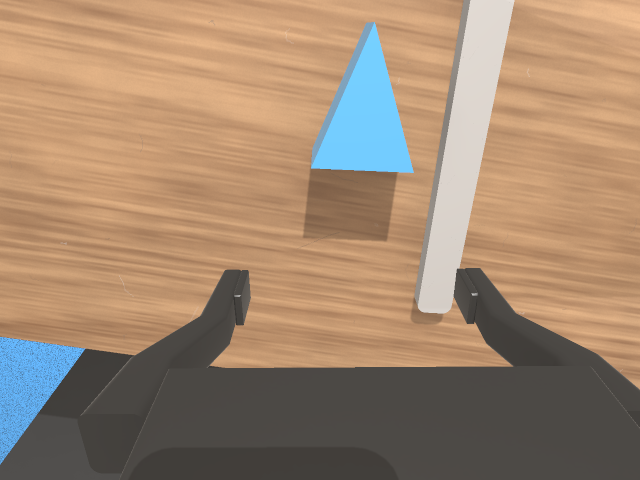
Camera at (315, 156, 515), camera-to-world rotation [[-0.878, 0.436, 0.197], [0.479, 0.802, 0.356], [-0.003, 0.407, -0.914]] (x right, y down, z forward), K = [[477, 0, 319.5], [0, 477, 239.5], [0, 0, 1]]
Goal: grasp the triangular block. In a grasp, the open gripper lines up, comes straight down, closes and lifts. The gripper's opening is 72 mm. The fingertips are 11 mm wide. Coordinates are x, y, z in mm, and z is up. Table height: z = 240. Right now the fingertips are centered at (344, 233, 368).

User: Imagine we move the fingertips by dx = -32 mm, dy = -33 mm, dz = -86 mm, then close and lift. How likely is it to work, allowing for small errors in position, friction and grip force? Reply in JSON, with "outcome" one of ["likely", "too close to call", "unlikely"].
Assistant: {"outcome": "too close to call"}

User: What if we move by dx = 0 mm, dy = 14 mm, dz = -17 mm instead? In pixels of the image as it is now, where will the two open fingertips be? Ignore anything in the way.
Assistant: (274, 290) and (457, 289)

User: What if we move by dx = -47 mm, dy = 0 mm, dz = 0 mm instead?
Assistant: (369, 225) and (586, 223)

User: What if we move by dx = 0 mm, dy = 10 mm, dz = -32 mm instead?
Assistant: (272, 265) and (444, 263)

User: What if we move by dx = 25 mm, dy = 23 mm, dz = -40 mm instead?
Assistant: (242, 303) and (399, 302)

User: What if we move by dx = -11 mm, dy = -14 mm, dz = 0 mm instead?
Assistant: (256, 238) and (470, 236)

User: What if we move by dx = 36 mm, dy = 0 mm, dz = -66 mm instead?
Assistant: (206, 248) and (352, 247)

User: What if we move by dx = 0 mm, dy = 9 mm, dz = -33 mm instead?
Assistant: (271, 261) and (442, 260)

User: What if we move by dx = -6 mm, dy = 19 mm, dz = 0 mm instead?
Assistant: (291, 316) and (490, 314)
